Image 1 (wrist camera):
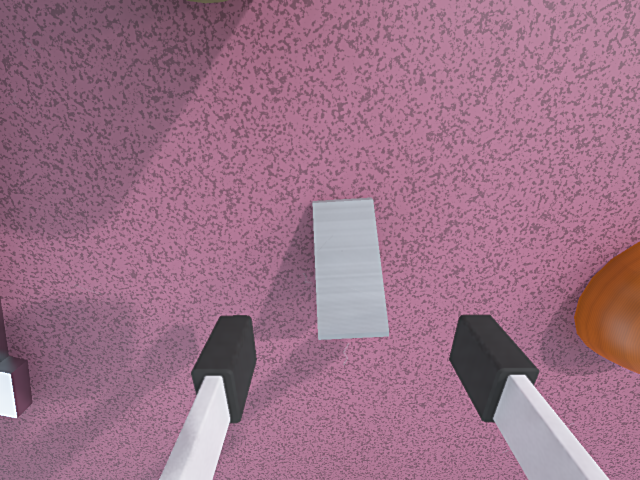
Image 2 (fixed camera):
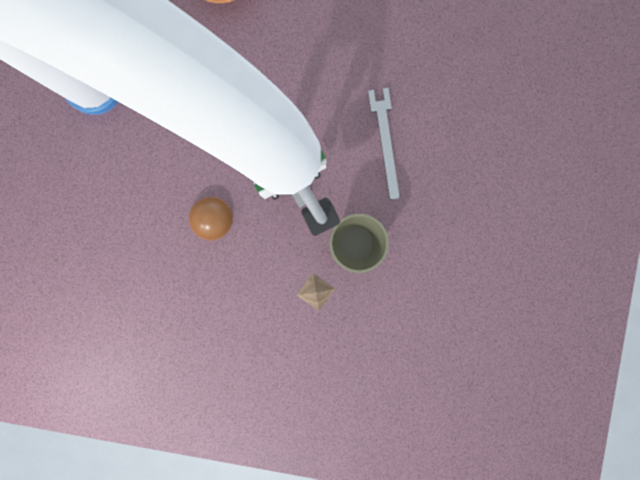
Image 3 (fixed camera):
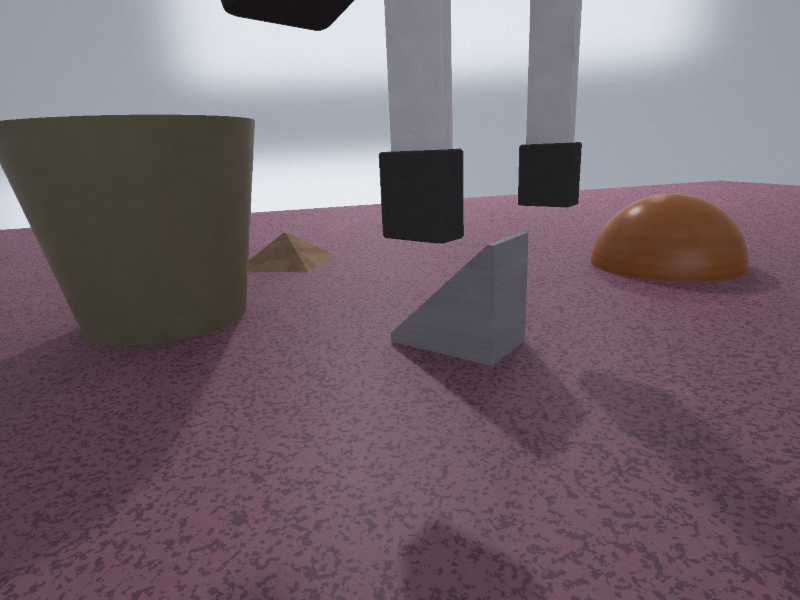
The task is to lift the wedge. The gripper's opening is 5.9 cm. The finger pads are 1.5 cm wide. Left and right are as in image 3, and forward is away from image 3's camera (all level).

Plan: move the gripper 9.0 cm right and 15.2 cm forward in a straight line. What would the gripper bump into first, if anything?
Nothing
